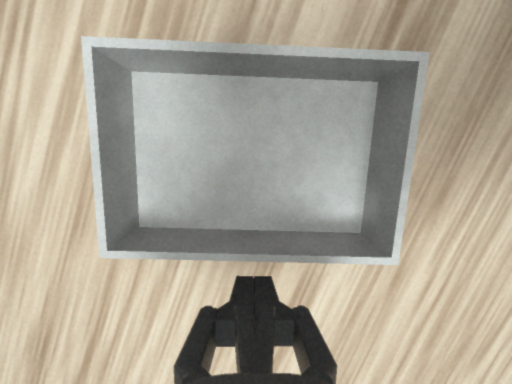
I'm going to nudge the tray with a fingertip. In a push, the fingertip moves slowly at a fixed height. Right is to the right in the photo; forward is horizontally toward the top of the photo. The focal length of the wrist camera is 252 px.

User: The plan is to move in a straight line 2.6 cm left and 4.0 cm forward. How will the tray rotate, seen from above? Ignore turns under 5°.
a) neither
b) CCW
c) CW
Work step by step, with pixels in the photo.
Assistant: The push goes from (253, 286) to (205, 217).
In the photo, it goes mostly up.
The center of mass is at (253, 158).
The push's line passes left of the center of mass.
Pushing up, left of the center of mass, turns it clockwise.
Answer: c

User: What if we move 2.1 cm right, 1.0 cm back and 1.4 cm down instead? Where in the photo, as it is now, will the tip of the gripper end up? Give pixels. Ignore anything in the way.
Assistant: (287, 288)

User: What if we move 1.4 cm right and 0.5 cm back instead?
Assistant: (278, 294)

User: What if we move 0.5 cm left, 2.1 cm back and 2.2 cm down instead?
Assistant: (245, 296)

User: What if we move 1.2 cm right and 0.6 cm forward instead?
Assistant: (275, 276)
